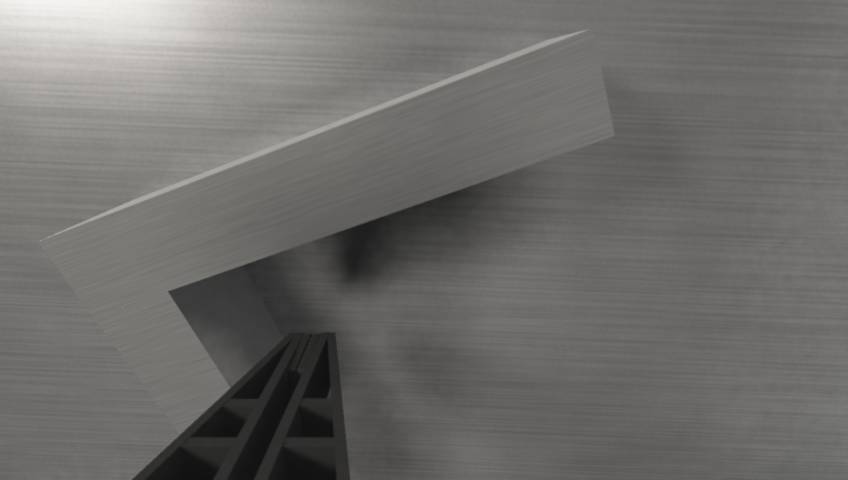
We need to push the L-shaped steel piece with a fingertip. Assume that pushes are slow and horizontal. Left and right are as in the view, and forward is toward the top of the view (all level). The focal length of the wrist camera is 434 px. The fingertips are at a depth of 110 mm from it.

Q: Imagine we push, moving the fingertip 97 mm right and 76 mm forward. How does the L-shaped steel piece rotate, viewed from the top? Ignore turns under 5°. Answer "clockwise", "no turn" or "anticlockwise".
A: no turn

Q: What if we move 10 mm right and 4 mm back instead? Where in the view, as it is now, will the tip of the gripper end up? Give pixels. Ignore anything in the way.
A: [353, 368]

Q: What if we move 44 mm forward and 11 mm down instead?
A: [310, 173]

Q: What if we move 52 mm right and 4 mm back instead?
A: [518, 368]
